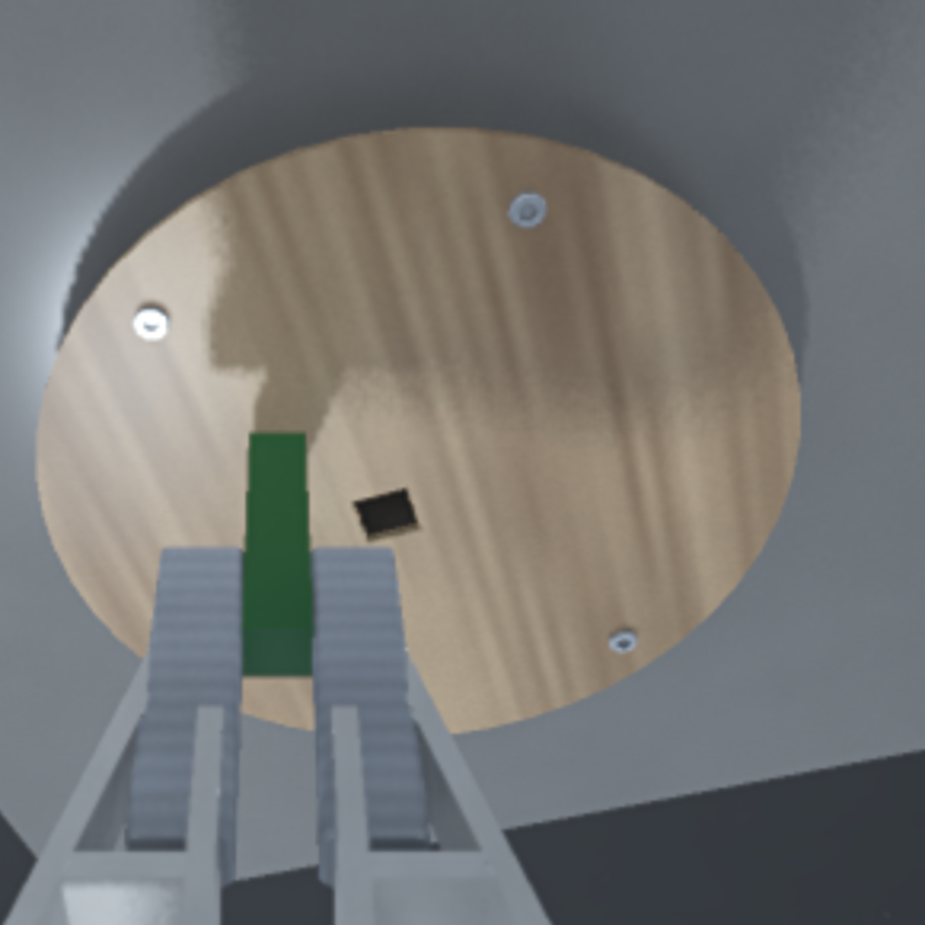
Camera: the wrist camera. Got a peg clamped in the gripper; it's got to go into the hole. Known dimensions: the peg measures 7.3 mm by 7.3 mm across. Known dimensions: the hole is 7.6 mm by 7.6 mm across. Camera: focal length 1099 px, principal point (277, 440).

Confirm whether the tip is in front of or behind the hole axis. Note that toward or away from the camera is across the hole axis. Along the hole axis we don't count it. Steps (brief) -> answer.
Tip at (277, 455), hole at (386, 516)
Gap along the axis ≈ 3.1 mm
Pushed straight in, it lands at (277, 441)
Its miss has a component of 80.7 px toward the viewer
Scale that way ≈ 5.85 px/mm
Offset = 80.7 / 5.85 = 13.8 mm
Answer: In front
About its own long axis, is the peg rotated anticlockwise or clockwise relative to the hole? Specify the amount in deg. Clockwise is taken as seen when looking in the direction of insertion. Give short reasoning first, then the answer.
Across its tip, its midline runs from (249, 455) to (305, 455)
Matched to the hole, that would run from (250, 463) to (304, 448)
So it's rolled about 19° clockwise
Answer: Clockwise, 19°
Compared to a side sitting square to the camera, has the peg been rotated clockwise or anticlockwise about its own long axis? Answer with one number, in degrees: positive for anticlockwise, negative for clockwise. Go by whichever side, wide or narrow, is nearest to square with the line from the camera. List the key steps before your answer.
Across its tip, its midline runs from (249, 455) to (305, 455)
Square to the camera, that would run from (249, 455) to (305, 455)
So it's rolled about 0°
Answer: 0
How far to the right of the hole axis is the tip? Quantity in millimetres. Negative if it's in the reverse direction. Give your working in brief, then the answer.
Tip at (277, 455), hole at (386, 516)
Gap along the axis ≈ 3.1 mm
Pushed straight in, it lands at (277, 441)
Its miss has a component of 104.9 px to the left
Scale that way ≈ 7.46 px/mm
Offset = 104.9 / 7.46 = 14.1 mm
Answer: -14.1
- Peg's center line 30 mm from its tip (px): (277, 624)
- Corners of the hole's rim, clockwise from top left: (352, 502), (406, 489), (420, 529), (368, 542)
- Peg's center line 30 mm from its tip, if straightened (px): (275, 624)
